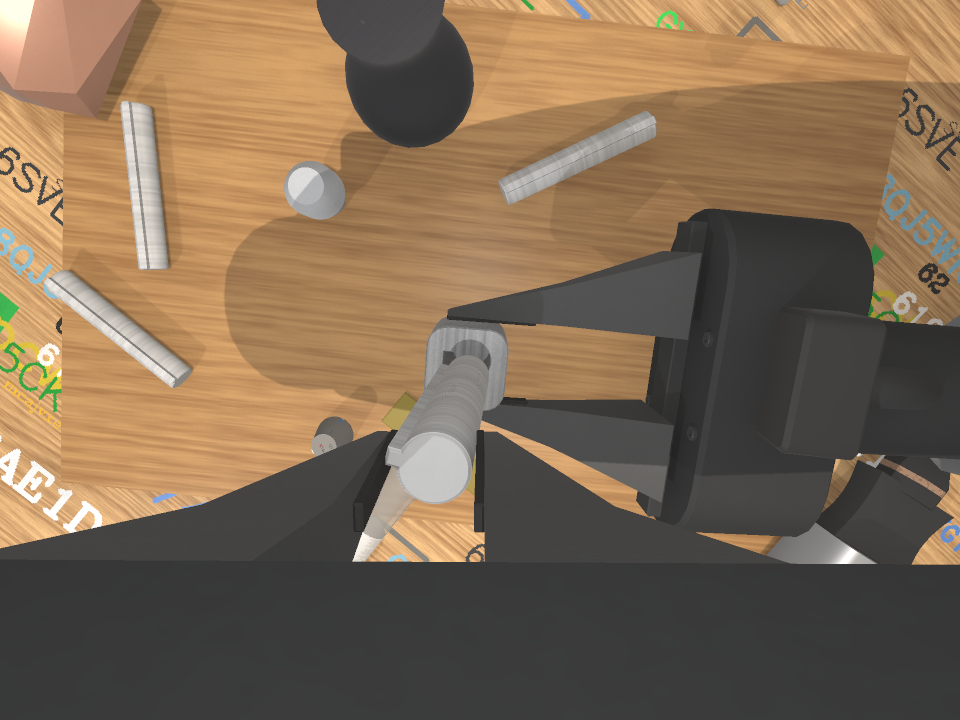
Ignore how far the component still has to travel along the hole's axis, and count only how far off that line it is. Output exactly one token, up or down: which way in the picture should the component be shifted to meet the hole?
down
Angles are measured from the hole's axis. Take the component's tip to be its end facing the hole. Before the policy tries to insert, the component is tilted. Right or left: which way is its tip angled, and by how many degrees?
Right, 3 degrees
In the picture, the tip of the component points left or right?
right
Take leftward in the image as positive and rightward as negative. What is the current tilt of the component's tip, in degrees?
-3°
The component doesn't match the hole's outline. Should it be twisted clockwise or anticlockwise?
anticlockwise
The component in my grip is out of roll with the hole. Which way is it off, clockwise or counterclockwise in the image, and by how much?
Clockwise, by 10°.
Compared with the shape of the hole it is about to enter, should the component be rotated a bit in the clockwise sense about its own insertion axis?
No
